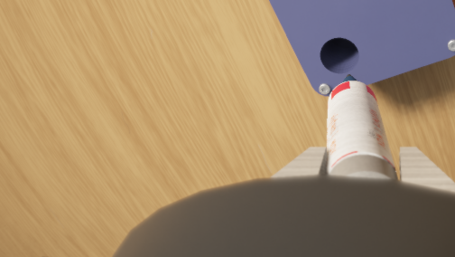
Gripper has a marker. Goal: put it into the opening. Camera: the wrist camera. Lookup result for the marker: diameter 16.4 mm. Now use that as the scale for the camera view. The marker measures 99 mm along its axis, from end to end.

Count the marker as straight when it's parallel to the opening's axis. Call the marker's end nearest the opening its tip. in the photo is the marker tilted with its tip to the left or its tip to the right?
left
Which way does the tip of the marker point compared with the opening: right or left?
Left
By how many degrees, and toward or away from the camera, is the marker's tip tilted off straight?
11.1 degrees, away from the camera.
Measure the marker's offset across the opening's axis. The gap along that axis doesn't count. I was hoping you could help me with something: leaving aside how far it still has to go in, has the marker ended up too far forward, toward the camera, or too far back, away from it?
forward
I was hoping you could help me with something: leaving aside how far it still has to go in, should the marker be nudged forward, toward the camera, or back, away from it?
back
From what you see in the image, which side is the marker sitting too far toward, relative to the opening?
The right
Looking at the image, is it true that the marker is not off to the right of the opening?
No
